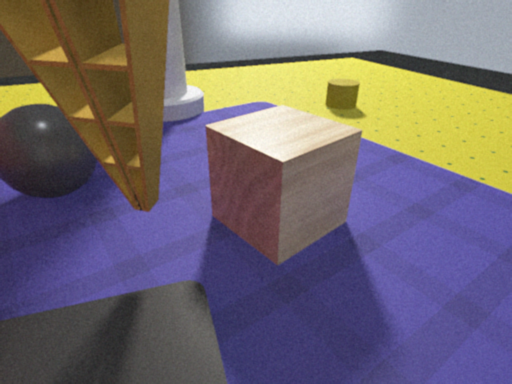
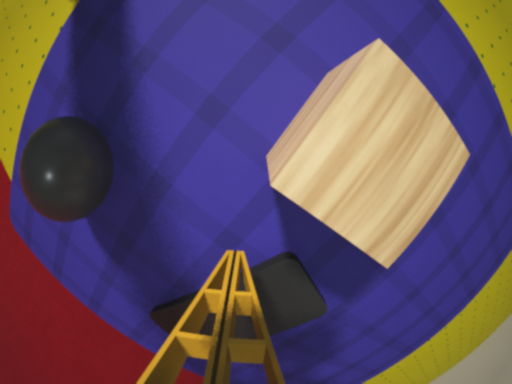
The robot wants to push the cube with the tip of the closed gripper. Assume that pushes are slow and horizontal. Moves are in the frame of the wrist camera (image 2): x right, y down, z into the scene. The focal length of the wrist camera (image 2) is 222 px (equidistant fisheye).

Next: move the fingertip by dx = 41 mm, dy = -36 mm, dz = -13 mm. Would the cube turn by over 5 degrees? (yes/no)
no
